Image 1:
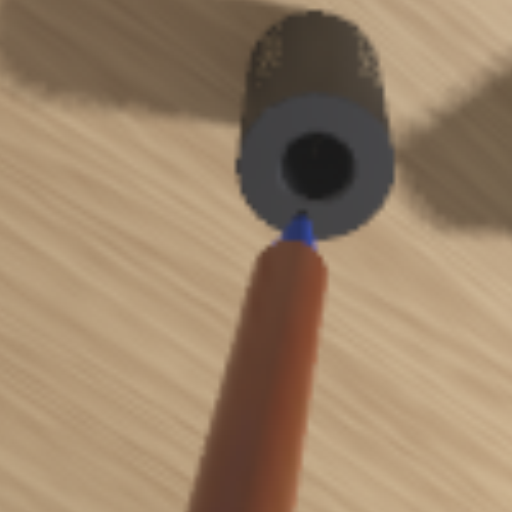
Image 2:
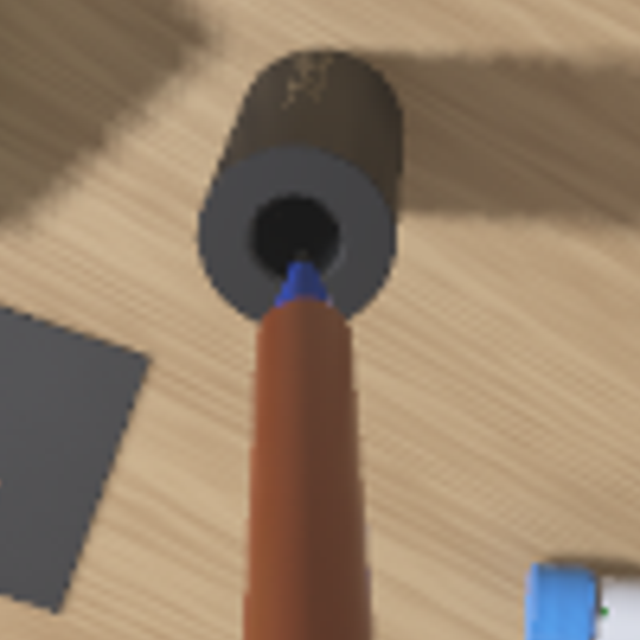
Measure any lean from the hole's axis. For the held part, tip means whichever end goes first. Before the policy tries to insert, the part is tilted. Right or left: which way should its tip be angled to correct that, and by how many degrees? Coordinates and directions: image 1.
Left, 4.2 degrees
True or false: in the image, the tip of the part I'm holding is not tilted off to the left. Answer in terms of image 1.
True
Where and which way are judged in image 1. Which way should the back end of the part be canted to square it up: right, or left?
It should be canted right.
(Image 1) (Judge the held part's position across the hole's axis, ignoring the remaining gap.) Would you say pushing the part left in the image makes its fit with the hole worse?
Yes
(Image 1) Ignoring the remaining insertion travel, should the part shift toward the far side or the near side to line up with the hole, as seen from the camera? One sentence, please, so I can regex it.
It should shift toward the near side.
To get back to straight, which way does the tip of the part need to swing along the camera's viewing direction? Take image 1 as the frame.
Toward the camera
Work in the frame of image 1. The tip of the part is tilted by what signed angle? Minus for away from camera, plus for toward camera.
-2.6°
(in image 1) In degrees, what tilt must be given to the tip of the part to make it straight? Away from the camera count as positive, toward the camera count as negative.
-2.6°
